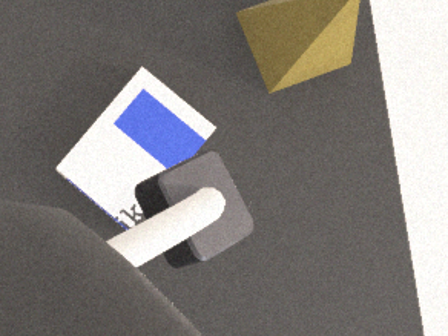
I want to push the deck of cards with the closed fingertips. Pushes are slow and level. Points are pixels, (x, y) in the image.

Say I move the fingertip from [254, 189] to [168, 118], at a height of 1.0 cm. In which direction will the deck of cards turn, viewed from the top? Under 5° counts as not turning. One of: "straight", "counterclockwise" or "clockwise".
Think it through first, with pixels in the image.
In the image, it goes mostly left.
The center of mass is at [134, 149].
The push's line passes above the center of mass.
Pushing left, above the center of mass, turns it counterclockwise.
Answer: counterclockwise
